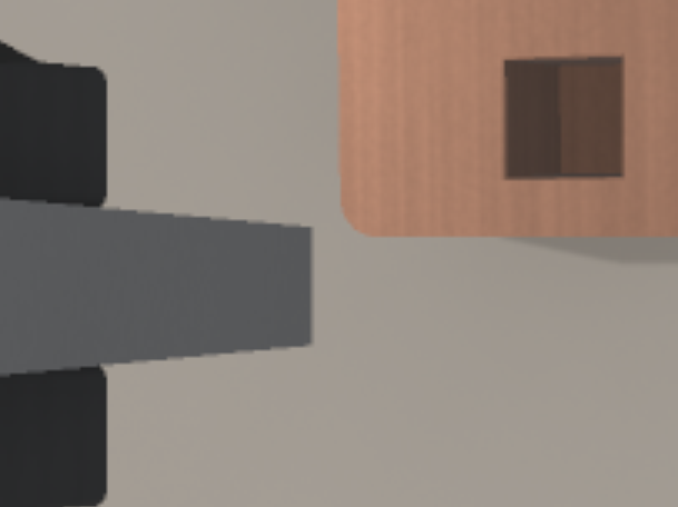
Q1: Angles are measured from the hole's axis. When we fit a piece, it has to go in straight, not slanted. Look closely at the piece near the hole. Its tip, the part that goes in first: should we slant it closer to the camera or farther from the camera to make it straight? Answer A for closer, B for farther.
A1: A
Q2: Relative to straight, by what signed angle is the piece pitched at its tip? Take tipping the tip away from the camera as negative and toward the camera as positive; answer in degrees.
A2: -5°
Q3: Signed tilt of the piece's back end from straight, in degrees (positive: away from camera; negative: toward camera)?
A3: -5°
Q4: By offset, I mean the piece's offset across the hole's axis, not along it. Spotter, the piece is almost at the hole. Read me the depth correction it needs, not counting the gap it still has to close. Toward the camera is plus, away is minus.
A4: +18.5 mm
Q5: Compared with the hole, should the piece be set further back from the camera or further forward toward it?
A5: Further forward
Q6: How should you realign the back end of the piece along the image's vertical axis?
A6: Tilt it down
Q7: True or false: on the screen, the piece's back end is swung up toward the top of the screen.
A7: True
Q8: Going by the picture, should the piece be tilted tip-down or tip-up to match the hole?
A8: tip-up
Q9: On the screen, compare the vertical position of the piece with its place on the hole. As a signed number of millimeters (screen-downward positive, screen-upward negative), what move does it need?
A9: -11.8 mm
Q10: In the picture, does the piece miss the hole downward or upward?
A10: It misses downward in the picture.
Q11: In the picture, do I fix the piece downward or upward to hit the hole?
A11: Fix it upward in the picture.
